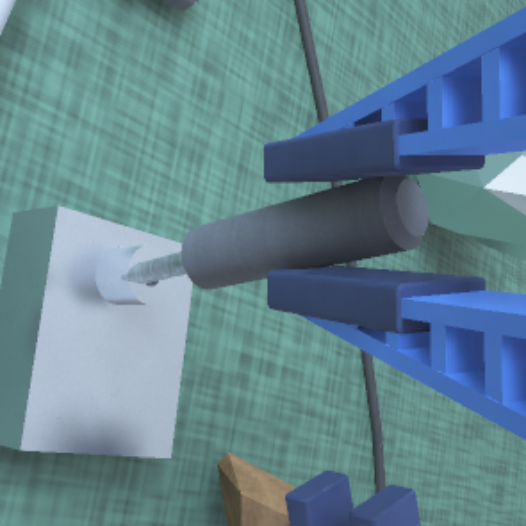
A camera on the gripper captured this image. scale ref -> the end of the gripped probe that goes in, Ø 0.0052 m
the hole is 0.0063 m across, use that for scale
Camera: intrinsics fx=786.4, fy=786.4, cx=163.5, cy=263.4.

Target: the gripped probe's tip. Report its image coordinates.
(121, 278)
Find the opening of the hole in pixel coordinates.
(150, 274)
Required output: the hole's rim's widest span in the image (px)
25 px
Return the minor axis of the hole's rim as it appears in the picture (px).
18 px
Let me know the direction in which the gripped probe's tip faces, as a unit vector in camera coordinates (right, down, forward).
[-0.66, 0.16, 0.73]
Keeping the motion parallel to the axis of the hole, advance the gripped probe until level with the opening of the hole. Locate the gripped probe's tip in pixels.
(118, 278)
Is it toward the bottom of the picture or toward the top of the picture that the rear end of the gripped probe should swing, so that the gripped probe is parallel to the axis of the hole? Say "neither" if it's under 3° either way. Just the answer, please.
down
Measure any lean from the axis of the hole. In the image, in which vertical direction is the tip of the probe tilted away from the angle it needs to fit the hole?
Down
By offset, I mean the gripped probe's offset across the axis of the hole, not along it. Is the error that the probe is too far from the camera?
No
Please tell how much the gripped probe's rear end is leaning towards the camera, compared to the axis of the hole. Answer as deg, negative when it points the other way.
0
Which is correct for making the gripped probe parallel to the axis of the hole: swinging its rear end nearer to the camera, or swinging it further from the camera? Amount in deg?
0°
